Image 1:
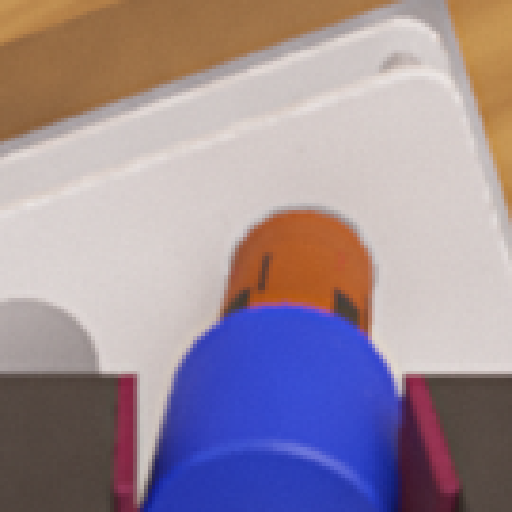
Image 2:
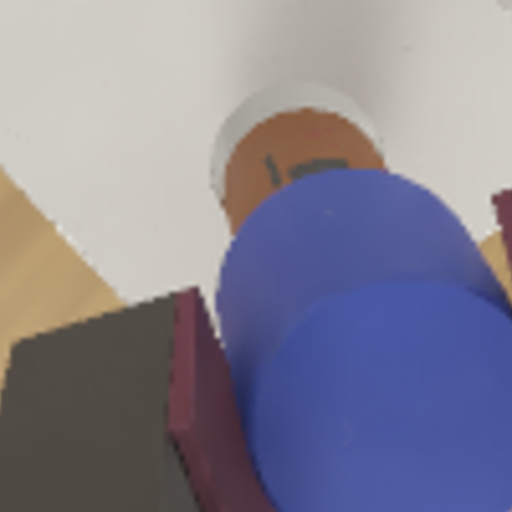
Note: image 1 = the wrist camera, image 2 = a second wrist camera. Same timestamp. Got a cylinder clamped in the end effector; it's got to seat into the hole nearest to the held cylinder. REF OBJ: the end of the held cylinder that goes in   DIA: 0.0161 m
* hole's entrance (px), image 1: [301, 276]
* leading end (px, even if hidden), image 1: [302, 272]
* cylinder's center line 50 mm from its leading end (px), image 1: [273, 493]
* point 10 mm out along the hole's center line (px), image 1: [302, 310]
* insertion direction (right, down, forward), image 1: [0.05, -0.46, 0.89]
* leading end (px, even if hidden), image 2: [301, 183]
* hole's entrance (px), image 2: [297, 166]
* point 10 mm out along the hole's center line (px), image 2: [303, 199]
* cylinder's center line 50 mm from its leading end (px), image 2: [377, 364]
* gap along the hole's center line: 2.0 mm
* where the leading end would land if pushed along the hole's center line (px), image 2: [300, 177]
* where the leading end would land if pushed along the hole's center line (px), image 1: [301, 266]
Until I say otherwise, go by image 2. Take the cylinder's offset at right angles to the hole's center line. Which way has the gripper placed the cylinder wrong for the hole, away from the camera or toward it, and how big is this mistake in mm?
Away from the camera, 1.2 mm.
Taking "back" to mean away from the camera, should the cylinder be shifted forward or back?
forward
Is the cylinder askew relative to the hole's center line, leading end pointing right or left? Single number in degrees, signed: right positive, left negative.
-4
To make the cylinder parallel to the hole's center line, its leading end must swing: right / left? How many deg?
right, 4°
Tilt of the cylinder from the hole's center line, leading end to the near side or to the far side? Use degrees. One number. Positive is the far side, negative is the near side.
2
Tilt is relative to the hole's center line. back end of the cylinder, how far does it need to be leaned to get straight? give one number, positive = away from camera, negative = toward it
+2°
